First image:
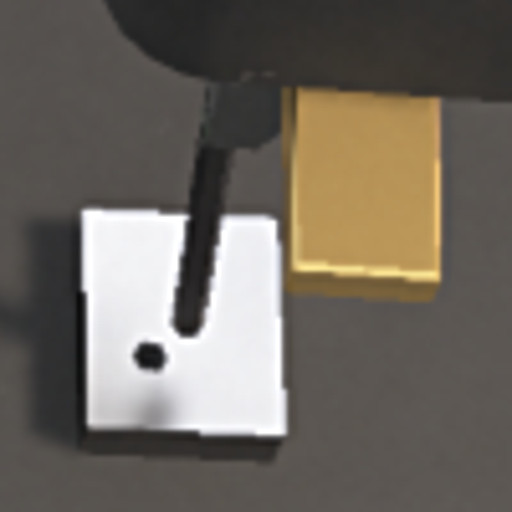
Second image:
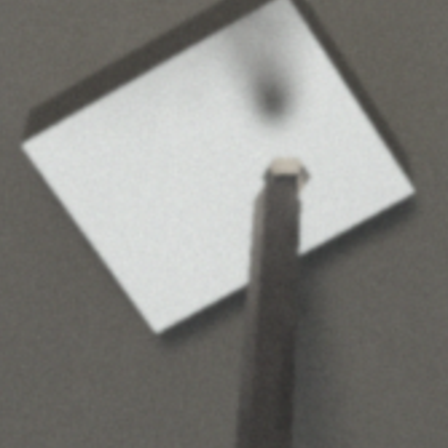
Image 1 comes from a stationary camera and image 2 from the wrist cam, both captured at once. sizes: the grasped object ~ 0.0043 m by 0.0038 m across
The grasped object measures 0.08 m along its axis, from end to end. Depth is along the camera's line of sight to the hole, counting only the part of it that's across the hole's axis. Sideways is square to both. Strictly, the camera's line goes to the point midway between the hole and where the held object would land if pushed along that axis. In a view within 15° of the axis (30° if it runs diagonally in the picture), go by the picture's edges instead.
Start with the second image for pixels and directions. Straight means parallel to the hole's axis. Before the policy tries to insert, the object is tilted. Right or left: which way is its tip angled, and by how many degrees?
Right, 3 degrees
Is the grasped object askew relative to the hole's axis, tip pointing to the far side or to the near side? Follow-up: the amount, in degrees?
near side, 6 deg
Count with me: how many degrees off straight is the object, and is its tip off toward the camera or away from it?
6 degrees, toward the camera.
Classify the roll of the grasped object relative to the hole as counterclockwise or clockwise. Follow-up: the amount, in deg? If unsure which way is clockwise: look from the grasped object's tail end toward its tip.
clockwise, 2 deg
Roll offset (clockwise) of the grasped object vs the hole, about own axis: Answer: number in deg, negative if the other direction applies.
2
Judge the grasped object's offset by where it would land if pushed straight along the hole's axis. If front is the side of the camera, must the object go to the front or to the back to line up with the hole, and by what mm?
To the back, 3 mm.
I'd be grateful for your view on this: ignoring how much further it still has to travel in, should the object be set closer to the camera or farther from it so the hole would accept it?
farther
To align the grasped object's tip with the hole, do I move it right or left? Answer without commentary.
right
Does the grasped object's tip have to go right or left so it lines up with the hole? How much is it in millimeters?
right, 1 mm
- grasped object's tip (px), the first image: (187, 325)
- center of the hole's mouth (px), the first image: (150, 356)
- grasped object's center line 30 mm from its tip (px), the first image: (208, 192)
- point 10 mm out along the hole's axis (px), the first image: (162, 321)
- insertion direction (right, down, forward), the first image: [-0.03, 0.45, 0.89]
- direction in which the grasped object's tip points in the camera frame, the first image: [0.04, 0.53, 0.84]
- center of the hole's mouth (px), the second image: (286, 177)
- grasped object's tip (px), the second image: (277, 198)
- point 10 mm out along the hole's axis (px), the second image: (288, 223)
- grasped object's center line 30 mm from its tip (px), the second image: (266, 399)
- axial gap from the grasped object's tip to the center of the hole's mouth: 11 mm
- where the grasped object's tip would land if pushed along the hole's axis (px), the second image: (275, 150)
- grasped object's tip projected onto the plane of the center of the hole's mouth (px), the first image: (174, 362)
